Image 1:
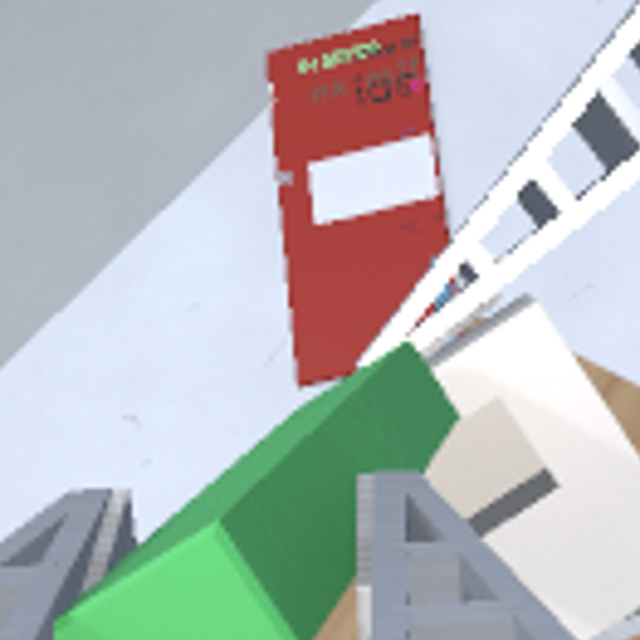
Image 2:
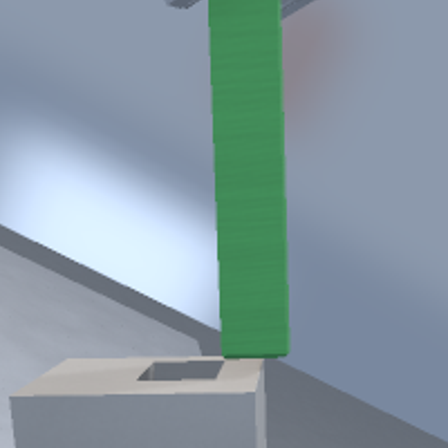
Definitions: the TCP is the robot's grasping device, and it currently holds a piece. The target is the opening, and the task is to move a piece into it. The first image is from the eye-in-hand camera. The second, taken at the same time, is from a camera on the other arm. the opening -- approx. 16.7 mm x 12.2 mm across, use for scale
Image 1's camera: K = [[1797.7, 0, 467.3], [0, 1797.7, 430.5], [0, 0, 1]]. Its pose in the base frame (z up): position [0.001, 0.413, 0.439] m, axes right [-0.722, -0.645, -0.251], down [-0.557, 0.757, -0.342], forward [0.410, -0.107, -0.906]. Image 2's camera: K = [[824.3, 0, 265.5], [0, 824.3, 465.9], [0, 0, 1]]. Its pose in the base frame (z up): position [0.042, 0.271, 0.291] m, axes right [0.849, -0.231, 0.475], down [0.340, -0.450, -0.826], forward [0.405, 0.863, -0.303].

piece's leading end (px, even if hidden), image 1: x=380, y=410
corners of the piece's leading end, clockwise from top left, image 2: x=225, y=359, x=234, y=357, x=286, y=356, x=283, y=357
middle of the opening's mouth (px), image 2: x=182, y=370
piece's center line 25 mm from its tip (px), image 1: x=338, y=457
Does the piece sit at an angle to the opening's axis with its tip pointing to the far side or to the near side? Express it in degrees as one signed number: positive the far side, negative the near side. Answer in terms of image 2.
-8.7
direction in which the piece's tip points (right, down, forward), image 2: [0.03, 0.99, 0.15]
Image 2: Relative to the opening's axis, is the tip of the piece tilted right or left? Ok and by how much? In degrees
0.1° left
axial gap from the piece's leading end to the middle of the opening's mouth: 1.2 mm
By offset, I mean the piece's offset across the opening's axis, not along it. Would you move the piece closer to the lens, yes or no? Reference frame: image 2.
Yes
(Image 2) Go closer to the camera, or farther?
Closer.
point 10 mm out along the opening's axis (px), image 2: x=179, y=307
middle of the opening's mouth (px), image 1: x=466, y=482
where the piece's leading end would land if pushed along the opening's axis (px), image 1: x=381, y=409
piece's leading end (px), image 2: x=257, y=357
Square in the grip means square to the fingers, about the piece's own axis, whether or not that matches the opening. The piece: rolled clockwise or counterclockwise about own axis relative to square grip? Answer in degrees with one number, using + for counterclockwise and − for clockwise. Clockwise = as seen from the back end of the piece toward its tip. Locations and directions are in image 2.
+29.6
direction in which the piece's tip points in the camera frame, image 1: [0.12, -0.19, 0.97]
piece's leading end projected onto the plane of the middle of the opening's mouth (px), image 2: x=257, y=365
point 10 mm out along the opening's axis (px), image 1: x=466, y=494
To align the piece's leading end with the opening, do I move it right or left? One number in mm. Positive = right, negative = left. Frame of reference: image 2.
-12.2
